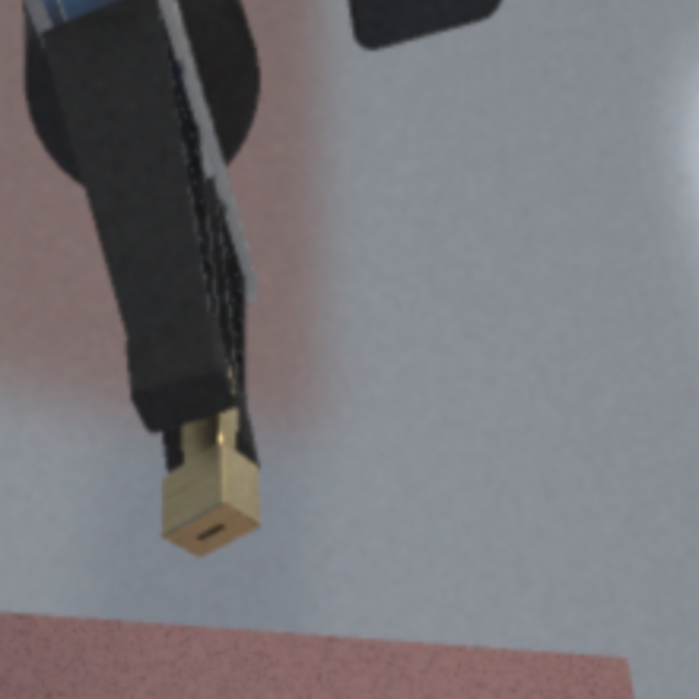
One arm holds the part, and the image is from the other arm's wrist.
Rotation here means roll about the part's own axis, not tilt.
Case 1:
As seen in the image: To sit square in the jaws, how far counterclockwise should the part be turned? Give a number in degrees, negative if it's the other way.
-27

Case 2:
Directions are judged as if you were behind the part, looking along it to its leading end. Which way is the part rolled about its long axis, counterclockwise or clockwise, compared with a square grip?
Clockwise
